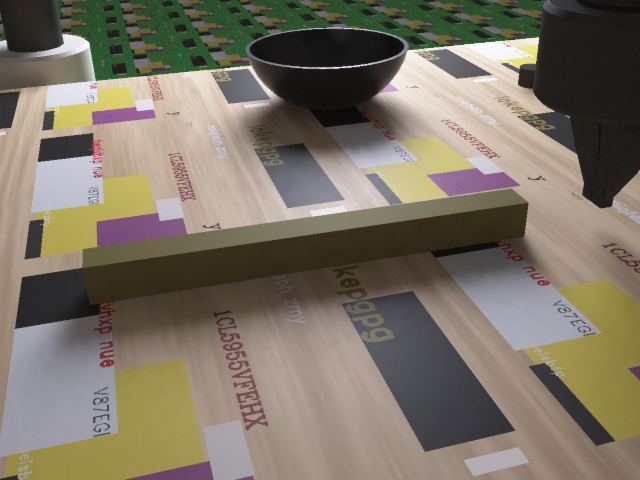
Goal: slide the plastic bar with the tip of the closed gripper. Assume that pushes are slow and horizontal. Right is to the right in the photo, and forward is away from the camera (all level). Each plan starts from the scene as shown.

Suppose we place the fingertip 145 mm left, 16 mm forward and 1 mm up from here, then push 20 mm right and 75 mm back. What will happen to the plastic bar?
It slides, and turns clockwise by about 25° (seen from above).

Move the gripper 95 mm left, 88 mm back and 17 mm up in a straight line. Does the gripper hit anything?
No.

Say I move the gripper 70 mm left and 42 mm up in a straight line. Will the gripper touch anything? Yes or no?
No

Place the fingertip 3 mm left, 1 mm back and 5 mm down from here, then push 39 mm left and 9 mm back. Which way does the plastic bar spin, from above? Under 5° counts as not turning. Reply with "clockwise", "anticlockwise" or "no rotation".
no rotation

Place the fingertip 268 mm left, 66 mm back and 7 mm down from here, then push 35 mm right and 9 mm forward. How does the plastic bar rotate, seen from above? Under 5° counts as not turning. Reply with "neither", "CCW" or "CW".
neither
